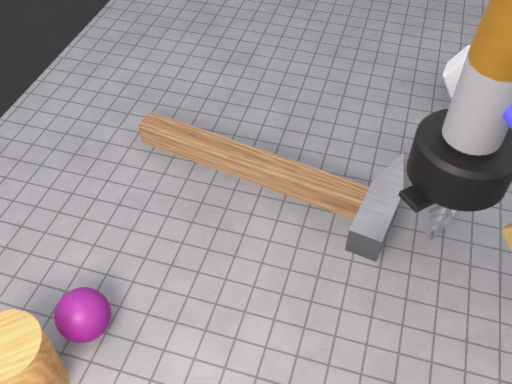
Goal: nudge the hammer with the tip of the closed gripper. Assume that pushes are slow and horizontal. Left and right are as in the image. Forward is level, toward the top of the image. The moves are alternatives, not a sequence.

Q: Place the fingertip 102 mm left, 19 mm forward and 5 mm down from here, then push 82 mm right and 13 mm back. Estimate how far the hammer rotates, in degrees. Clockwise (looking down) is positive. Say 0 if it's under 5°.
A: -44

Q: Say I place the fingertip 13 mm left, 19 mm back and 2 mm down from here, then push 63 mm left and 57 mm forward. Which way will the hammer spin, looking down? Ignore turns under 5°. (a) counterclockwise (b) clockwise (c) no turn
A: b

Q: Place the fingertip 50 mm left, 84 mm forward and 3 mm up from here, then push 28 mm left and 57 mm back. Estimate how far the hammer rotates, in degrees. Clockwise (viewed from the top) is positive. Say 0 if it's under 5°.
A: -33

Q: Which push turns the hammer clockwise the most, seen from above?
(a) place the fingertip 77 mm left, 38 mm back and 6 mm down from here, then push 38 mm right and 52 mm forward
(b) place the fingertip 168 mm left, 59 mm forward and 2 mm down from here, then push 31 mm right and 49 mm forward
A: (b)

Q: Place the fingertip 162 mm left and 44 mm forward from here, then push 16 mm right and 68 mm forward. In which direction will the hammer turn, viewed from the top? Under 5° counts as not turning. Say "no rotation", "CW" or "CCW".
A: CW

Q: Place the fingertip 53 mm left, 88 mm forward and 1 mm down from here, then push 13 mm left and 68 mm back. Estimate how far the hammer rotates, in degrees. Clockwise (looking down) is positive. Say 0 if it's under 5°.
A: -28

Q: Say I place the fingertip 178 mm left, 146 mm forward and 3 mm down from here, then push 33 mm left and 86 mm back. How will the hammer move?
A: It slides, and turns counterclockwise by about 25° (seen from above).

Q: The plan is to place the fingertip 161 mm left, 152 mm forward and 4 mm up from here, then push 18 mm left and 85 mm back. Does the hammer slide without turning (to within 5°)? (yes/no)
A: no

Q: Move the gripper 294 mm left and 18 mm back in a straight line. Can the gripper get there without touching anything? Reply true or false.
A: false
